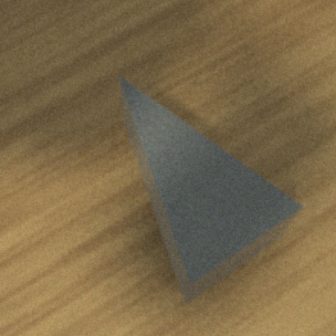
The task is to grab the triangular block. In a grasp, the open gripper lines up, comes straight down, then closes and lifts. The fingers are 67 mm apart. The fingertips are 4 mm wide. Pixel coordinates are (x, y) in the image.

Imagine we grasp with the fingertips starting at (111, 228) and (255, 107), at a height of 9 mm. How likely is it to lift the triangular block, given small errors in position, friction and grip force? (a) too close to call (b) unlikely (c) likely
c
